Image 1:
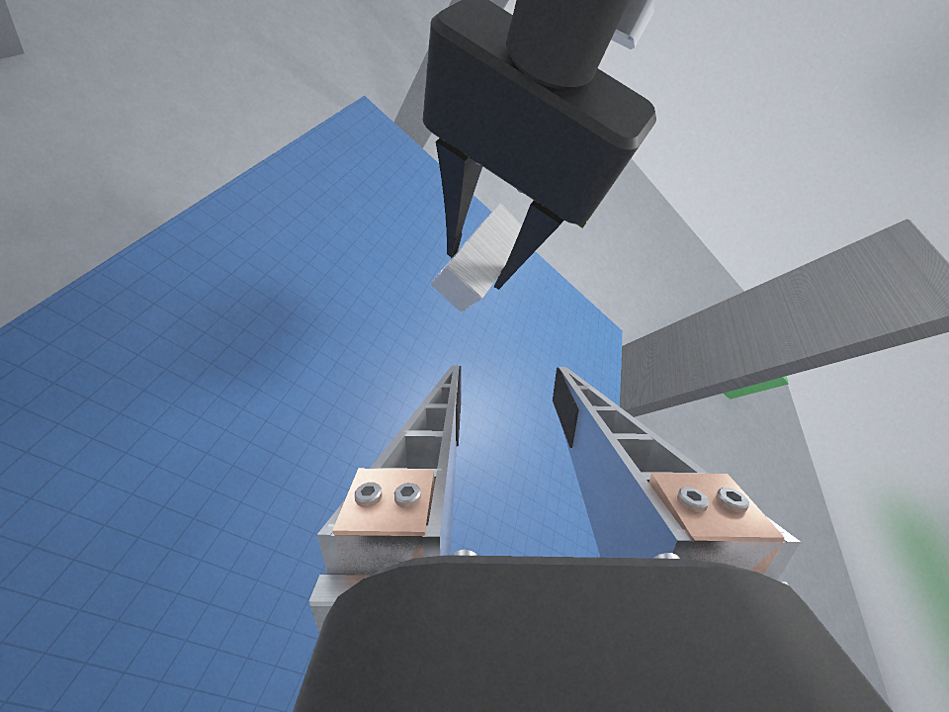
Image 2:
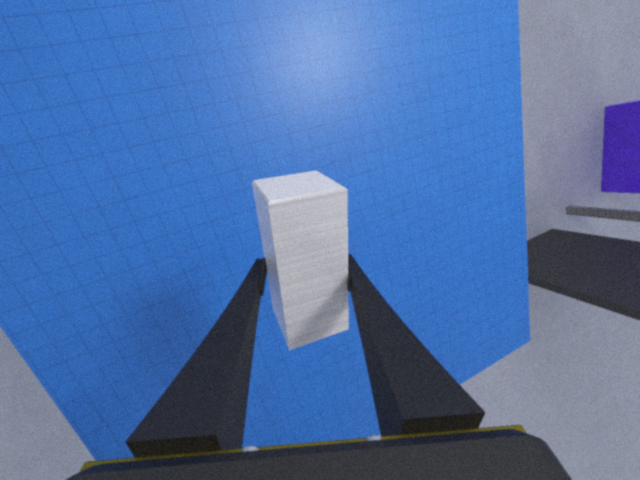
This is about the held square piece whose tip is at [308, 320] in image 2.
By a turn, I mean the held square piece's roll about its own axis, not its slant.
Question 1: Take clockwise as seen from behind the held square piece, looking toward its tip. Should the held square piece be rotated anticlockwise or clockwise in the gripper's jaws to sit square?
Clockwise
